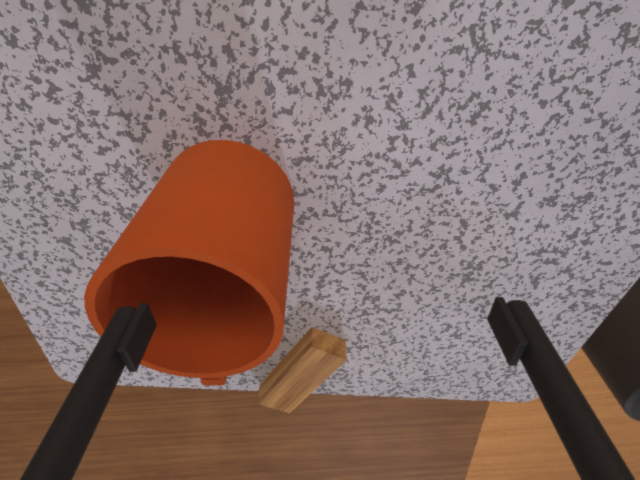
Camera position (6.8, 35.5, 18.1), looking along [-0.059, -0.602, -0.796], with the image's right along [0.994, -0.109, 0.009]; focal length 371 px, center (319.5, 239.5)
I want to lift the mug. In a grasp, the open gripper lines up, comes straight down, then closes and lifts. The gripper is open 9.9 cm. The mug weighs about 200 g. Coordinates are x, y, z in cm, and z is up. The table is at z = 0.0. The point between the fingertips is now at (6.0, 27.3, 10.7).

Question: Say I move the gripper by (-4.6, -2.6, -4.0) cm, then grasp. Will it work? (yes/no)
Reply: yes

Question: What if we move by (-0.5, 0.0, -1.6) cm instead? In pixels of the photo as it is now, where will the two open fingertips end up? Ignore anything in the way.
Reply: (156, 276) and (456, 271)

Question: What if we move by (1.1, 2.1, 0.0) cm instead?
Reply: (163, 254) and (547, 248)

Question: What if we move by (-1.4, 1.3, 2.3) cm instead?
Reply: (35, 358) and (476, 351)
